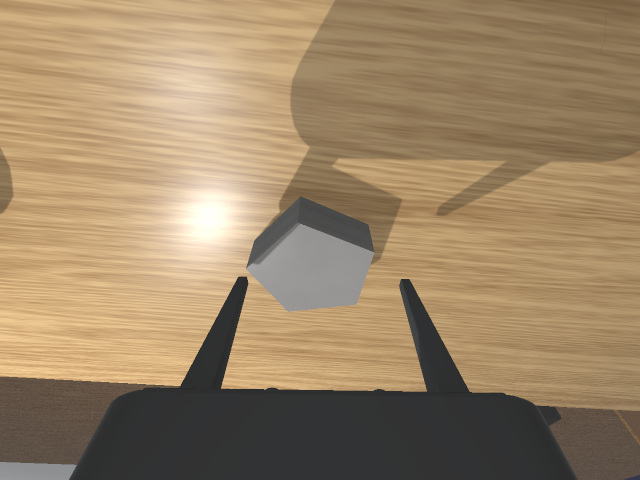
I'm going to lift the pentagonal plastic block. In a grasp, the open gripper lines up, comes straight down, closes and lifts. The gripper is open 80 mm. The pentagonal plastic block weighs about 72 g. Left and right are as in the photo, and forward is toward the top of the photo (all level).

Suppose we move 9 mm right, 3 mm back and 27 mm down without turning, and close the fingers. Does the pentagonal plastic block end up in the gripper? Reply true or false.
false

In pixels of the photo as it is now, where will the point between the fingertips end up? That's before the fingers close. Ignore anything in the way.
(339, 251)

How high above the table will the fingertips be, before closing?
6 mm

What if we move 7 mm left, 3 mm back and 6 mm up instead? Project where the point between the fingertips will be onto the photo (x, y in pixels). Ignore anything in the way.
(310, 294)

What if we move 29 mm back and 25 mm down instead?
(323, 282)

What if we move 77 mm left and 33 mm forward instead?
(154, 230)
